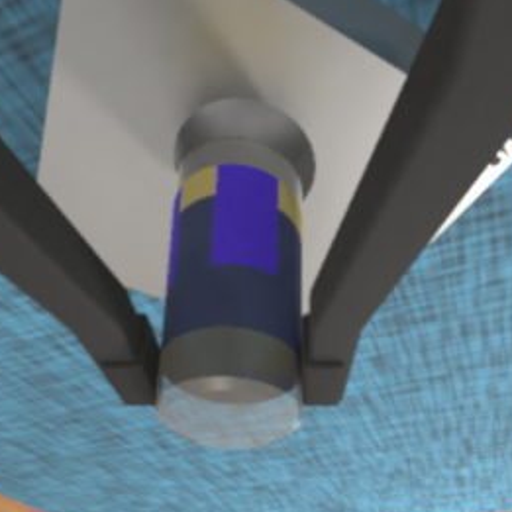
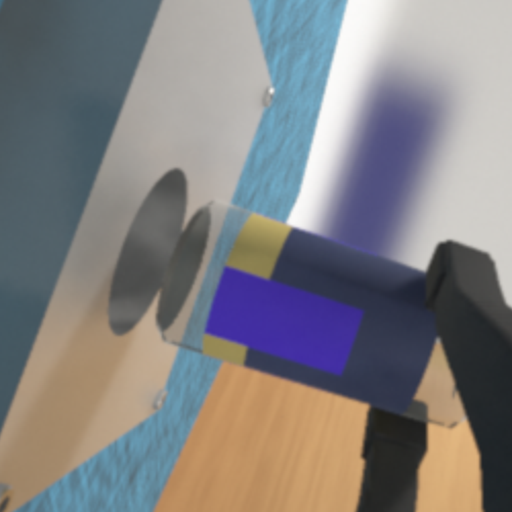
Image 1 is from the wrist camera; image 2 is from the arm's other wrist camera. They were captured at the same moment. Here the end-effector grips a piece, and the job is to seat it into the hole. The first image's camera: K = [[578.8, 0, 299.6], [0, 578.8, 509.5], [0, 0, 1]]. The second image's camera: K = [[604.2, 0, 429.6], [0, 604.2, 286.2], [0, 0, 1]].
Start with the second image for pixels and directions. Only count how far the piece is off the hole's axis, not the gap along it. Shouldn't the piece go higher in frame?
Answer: Yes

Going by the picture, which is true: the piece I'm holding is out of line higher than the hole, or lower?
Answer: lower

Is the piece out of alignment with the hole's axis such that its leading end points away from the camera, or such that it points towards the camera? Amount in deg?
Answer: 0 deg

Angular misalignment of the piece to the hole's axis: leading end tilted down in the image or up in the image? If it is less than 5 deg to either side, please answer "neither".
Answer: neither

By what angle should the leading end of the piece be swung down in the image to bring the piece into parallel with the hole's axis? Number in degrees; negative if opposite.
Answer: 0

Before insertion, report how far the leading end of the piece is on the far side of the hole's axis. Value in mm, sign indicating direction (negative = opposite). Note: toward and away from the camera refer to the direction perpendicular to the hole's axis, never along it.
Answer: 0.7

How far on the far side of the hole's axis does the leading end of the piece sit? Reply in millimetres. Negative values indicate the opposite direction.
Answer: 0.7

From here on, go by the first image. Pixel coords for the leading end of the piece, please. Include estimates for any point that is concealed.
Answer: (239, 189)

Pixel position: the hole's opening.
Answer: (245, 168)

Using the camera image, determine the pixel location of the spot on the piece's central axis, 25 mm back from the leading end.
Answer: (236, 262)

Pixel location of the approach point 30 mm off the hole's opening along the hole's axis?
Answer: (241, 253)

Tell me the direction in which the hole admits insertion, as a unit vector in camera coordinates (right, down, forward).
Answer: [0.00, -0.95, 0.32]

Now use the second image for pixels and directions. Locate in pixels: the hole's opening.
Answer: (151, 252)

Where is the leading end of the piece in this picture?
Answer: (185, 268)

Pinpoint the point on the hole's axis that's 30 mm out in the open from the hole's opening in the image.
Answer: (280, 294)

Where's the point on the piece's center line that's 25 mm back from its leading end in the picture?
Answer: (290, 302)

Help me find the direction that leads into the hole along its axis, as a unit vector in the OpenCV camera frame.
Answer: [-0.93, -0.32, -0.16]

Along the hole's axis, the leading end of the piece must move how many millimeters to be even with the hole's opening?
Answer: 7.8 mm

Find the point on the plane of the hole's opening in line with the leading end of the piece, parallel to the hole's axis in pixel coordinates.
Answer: (150, 257)

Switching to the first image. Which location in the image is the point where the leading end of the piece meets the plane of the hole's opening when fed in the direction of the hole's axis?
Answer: (240, 168)

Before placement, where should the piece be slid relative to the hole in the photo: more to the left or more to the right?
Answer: It should be slid more to the right.
